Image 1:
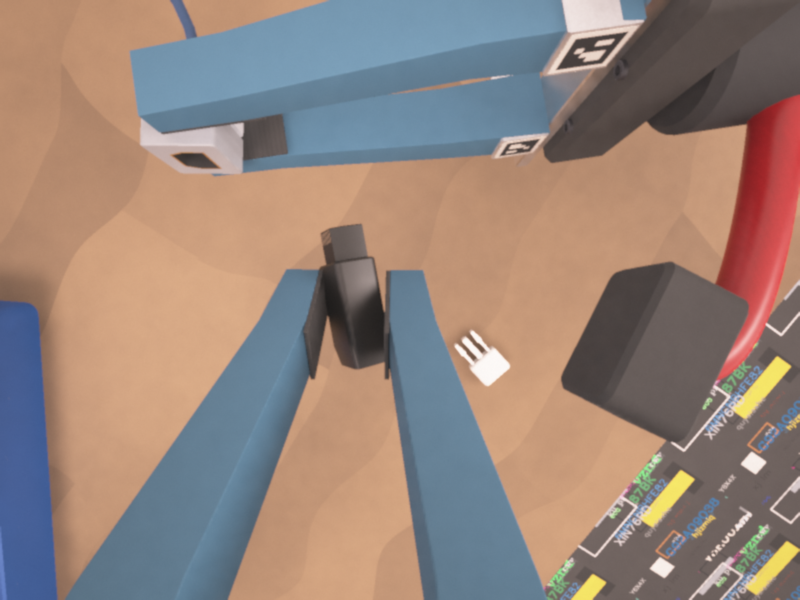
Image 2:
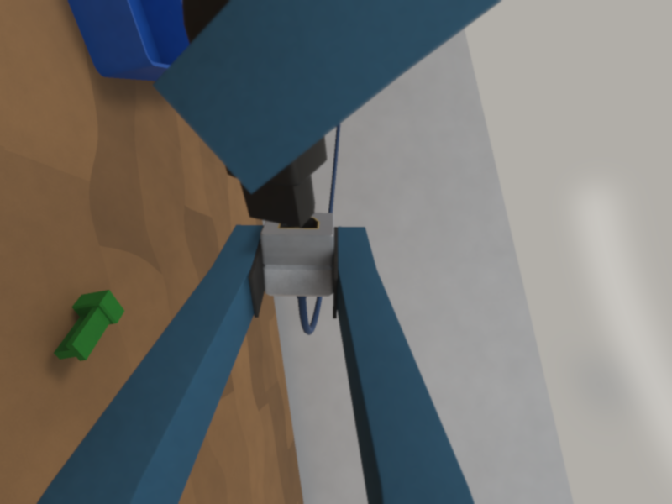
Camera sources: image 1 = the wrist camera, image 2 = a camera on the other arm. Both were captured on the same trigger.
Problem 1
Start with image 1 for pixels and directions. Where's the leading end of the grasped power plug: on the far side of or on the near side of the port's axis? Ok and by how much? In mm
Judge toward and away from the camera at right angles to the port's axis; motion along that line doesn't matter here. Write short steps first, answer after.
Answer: Image 1: tip at (339, 228), port at (195, 160)
Image 2: tip at (286, 211), port at (299, 222)
Let g be the gap along the axis, d the offset away from image 1's camera, and s the offset to the right in image 1
s ≈ 40.8 mm
In image 1 it looks 13.2 mm out along the axis: 0.95 g + 0.31 d - 0.05 s = 13.2
In image 2 it looks -2.6 mm across the axis (right is positive): -0.93 d - 0.37 s = -2.6
Solving: g = 20.4 mm, d = -13.4 mm
Answer: Near side, 13.4 mm

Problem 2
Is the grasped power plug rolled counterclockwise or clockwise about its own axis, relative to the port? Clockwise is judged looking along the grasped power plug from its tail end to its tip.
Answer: Clockwise

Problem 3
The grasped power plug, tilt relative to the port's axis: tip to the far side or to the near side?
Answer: Near side

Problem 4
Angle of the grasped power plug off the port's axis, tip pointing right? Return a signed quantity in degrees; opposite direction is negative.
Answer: -12

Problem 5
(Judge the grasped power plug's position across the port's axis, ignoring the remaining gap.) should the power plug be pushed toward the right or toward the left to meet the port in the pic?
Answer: toward the left

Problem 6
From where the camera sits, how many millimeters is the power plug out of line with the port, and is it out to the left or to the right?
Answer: 40.8 mm, to the right
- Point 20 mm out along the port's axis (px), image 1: (193, 227)
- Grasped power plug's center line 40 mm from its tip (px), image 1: (364, 361)
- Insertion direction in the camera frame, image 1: [0.00, -1.00, 0.04]
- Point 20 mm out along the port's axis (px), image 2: (297, 163)
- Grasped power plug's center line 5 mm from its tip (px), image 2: (282, 190)
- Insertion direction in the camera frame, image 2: [-0.02, 0.89, 0.45]
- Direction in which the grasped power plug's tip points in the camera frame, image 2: [0.09, 0.79, 0.61]
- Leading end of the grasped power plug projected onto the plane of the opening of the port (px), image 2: (290, 293)
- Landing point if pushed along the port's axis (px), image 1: (340, 160)
